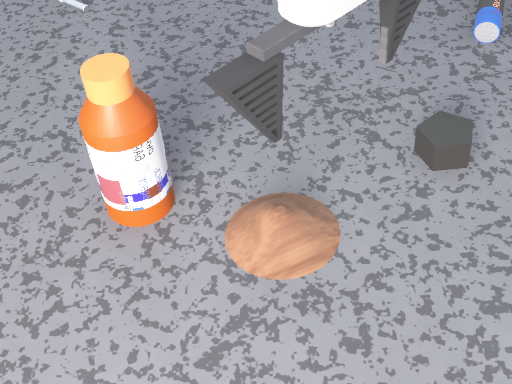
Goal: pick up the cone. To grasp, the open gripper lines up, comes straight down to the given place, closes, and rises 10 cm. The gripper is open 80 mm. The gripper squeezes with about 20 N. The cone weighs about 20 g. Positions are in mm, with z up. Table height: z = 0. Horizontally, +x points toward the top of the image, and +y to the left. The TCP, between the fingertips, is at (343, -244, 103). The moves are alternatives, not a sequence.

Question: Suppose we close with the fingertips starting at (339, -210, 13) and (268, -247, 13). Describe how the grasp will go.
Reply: A finger hits the cone on the way in.

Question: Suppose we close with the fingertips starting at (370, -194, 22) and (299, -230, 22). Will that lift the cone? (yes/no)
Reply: no

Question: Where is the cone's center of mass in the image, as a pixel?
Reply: (281, 227)

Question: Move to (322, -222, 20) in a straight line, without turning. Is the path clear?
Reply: Yes.
